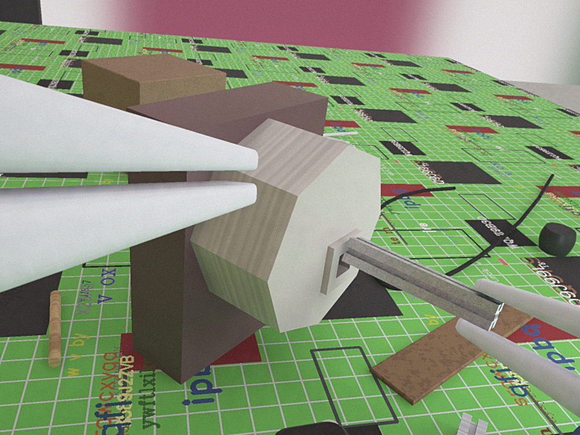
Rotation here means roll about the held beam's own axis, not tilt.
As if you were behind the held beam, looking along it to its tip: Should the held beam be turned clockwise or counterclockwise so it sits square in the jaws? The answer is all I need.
Clockwise
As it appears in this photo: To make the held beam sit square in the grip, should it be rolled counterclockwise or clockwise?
Clockwise
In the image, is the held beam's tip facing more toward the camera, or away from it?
Away
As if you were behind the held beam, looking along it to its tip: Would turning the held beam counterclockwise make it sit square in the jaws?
No
